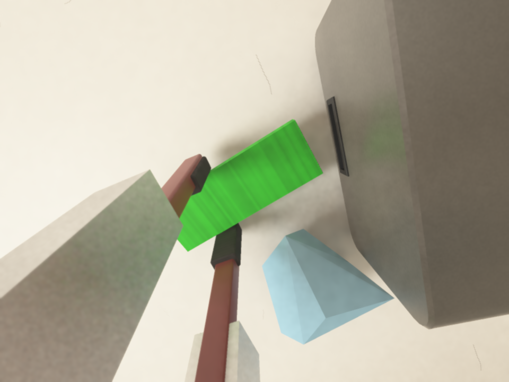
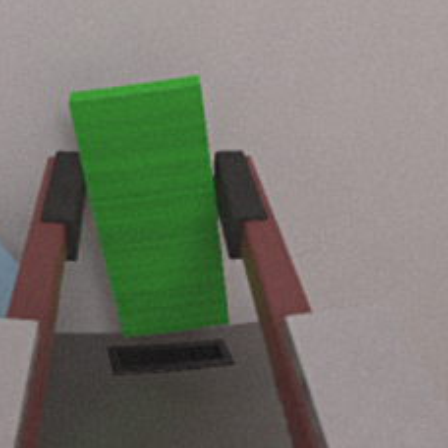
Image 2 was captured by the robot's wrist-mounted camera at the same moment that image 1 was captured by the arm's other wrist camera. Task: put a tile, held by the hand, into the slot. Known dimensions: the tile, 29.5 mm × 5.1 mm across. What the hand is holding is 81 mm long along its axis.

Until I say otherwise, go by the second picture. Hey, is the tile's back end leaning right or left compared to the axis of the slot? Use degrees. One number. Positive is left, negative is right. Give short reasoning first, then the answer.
Tip at (176, 325)
50 mm back along its center line: (152, 196)
If it were straight, that would be at (210, 187)
The difference has a component of 53.4 px left
At about 4.07 px/mm, that's 53.4 / 4.07 = 13.1 mm
Its back end leans asin(13.1 / 50) = 15° that way, so its tip points right
=> 15
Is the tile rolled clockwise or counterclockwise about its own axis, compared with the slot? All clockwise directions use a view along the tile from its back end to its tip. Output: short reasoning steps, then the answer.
Across its tip, its midline runs from (124, 331) to (228, 317)
Matched to the slot, that would run from (125, 337) to (226, 311)
So it's rolled about 11° clockwise
=> Clockwise
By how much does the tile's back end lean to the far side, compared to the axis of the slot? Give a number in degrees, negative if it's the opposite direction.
-8
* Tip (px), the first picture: (308, 146)
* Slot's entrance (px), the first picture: (336, 137)
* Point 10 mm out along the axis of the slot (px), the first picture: (315, 143)
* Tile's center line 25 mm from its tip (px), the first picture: (263, 173)
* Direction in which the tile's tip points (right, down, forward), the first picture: [0.85, -0.51, -0.13]
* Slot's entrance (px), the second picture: (171, 355)
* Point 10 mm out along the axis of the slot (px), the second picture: (177, 334)
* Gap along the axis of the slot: 13.2 mm
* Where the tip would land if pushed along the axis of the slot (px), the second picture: (168, 354)
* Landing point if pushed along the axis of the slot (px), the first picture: (336, 139)
